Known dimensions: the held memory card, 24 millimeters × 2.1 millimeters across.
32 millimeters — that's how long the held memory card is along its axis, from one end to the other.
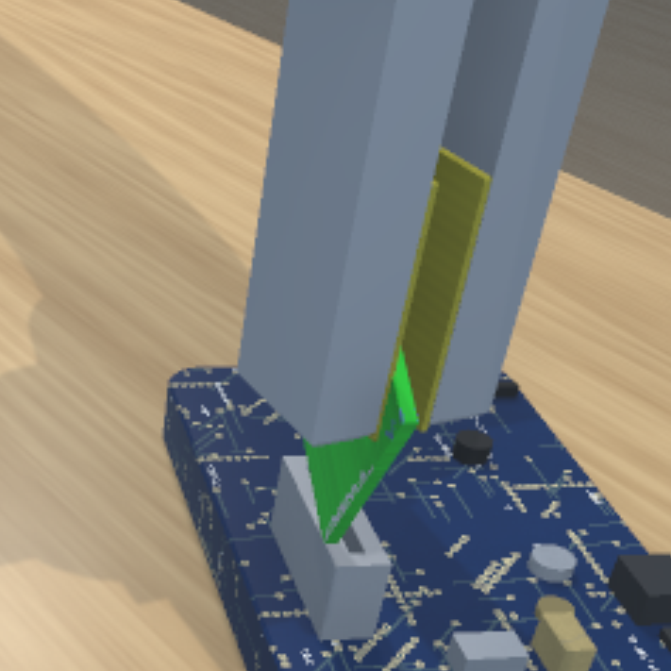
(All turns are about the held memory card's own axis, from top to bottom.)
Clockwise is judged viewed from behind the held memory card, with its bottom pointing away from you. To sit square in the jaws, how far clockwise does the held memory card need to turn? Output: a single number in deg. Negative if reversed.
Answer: -13
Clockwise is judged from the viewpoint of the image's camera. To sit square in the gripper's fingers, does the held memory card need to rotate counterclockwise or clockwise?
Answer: counterclockwise
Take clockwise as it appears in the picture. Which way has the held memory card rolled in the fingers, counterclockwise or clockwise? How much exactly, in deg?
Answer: clockwise, 13°
